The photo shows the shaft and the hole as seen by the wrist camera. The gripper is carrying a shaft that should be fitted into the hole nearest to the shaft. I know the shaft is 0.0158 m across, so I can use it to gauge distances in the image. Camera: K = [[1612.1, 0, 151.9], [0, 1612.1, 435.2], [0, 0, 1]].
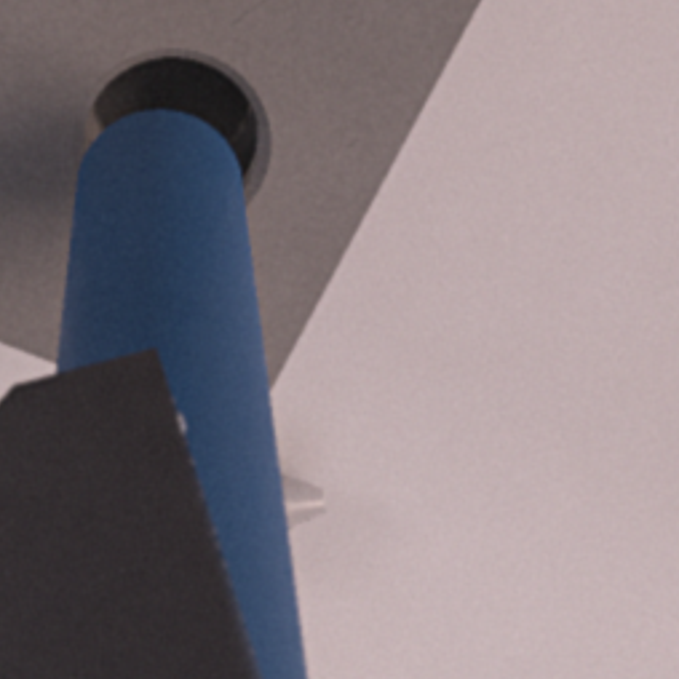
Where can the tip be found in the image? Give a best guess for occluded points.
(159, 190)
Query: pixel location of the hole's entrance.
(171, 146)
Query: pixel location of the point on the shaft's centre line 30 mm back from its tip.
(160, 329)
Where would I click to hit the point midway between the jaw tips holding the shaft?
(152, 549)
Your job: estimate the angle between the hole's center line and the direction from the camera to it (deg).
20°
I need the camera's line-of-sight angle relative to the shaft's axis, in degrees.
21°
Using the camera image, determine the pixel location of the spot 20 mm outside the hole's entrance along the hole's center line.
(171, 223)
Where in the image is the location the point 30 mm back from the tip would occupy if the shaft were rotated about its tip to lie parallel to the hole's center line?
(157, 330)
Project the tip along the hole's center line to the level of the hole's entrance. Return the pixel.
(159, 148)
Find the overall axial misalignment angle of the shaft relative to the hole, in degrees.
1°
